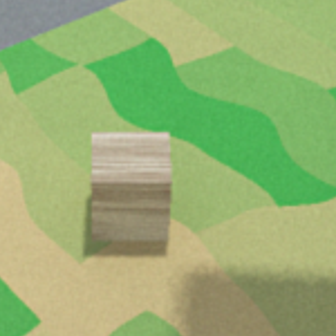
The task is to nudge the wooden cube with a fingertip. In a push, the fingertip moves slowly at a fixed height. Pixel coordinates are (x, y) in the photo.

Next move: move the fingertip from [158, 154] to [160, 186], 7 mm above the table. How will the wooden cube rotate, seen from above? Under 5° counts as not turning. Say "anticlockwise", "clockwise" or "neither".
clockwise
